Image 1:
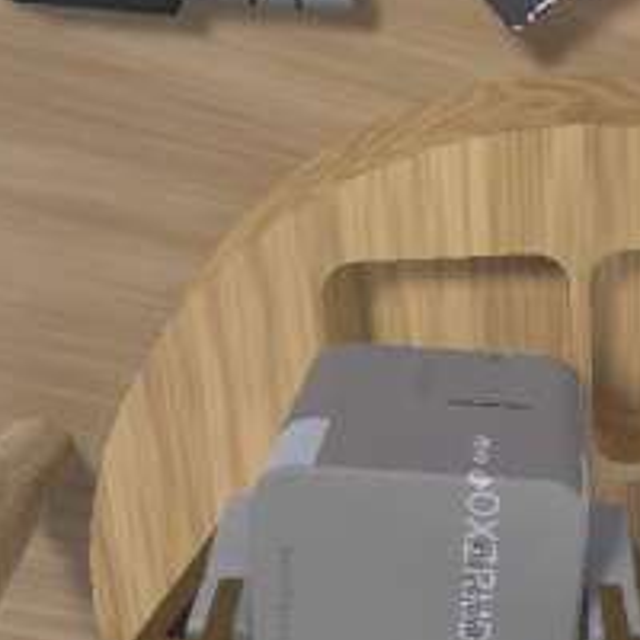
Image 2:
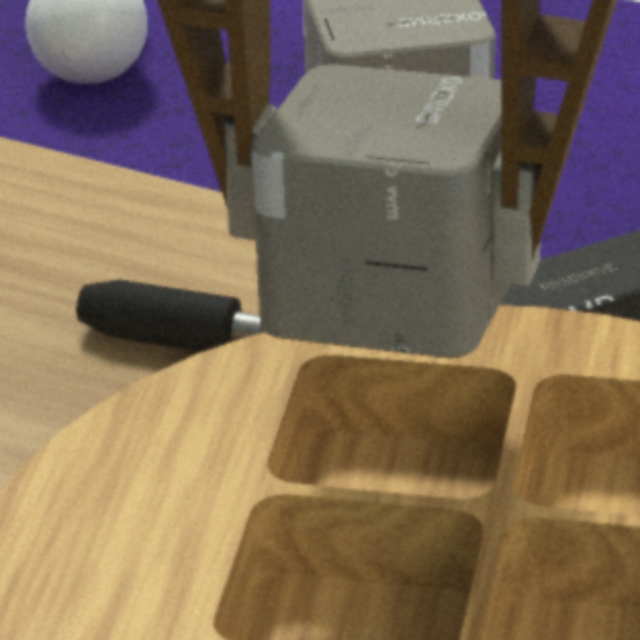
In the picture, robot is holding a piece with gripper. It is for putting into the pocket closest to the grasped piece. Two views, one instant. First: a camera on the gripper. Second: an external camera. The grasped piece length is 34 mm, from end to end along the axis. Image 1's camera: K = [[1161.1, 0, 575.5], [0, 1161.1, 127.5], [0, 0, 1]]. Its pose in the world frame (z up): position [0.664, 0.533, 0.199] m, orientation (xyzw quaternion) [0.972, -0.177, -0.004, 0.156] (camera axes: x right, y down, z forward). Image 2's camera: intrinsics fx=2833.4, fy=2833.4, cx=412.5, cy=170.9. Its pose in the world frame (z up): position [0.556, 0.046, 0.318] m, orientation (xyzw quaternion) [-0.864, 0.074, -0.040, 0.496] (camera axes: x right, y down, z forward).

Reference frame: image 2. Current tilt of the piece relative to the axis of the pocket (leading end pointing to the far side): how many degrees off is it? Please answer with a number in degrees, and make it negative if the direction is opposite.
-5

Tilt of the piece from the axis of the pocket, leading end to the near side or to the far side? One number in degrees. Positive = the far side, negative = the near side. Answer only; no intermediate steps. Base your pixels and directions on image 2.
-5

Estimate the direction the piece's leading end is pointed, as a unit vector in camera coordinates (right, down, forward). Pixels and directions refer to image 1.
[-0.02, -0.23, 0.97]

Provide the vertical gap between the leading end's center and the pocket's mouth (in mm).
27 mm

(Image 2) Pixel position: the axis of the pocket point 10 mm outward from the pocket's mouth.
x=393, y=376

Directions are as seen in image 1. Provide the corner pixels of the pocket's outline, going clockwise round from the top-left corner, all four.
x=318, y=263, x=568, y=252, x=575, y=466, x=340, y=478

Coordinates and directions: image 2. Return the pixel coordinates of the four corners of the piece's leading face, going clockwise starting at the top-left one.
x=321, y=240, x=520, y=261, x=468, y=361, x=257, y=336

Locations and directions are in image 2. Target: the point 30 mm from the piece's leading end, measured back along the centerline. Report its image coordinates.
x=387, y=137

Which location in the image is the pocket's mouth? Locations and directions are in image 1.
x=451, y=368

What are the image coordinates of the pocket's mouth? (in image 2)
x=394, y=423

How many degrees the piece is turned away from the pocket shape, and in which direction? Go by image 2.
6° clockwise

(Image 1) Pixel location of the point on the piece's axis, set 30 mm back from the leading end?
x=417, y=602

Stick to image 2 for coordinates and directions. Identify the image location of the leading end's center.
x=391, y=298

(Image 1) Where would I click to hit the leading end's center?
x=441, y=469

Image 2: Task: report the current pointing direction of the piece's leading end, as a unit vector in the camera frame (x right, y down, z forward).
[0.02, 0.90, 0.43]

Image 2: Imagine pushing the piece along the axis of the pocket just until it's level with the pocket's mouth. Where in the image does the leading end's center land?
x=393, y=426

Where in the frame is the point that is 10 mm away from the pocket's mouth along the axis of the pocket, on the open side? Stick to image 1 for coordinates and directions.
x=448, y=401

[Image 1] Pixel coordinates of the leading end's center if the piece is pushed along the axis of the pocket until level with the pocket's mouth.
x=451, y=373

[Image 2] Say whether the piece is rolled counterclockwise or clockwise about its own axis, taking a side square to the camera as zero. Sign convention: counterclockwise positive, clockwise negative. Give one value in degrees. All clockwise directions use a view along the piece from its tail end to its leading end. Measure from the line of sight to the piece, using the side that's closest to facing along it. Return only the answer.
-17

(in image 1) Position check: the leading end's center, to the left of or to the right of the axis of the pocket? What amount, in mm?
0 mm
